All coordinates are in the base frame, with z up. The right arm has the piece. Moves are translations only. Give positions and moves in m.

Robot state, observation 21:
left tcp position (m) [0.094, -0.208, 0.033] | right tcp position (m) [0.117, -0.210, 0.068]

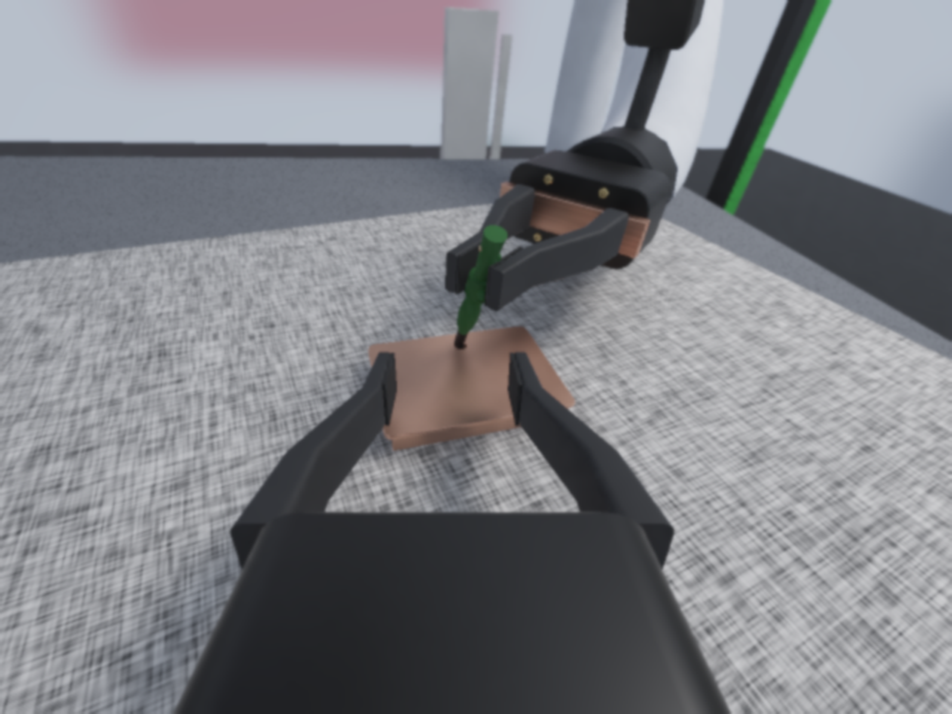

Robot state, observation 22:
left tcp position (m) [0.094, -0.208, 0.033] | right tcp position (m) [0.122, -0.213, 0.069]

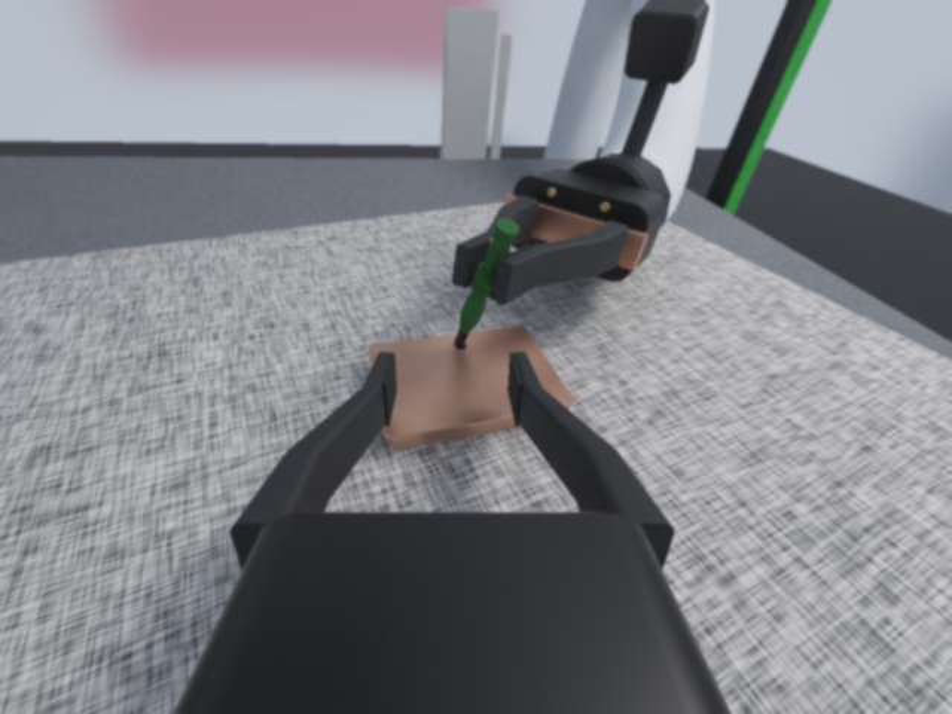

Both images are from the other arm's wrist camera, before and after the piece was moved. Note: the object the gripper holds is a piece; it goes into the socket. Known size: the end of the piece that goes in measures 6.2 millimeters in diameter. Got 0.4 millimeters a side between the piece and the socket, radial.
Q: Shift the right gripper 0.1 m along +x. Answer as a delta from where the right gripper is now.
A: [0.100, 0.000, 0.000]
